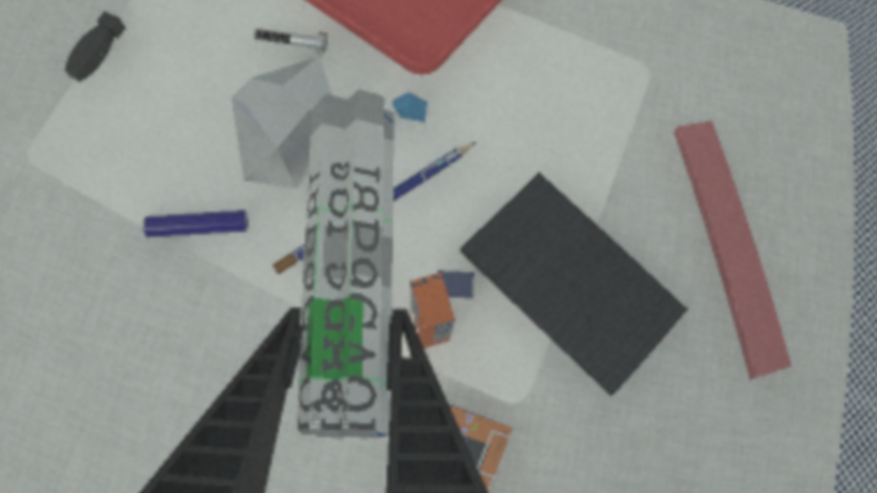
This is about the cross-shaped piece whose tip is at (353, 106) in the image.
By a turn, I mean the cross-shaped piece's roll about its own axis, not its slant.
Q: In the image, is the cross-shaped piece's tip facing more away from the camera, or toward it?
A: away
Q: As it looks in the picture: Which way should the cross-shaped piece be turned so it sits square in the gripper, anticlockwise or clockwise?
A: anticlockwise
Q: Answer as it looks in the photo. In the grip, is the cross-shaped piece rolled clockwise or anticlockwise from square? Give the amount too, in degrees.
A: 30 degrees clockwise
